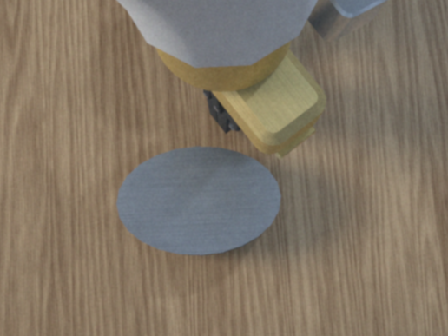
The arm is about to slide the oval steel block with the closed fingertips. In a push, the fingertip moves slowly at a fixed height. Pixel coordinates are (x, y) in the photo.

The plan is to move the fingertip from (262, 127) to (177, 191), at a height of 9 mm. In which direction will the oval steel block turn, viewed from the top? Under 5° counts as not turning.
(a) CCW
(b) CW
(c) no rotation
a
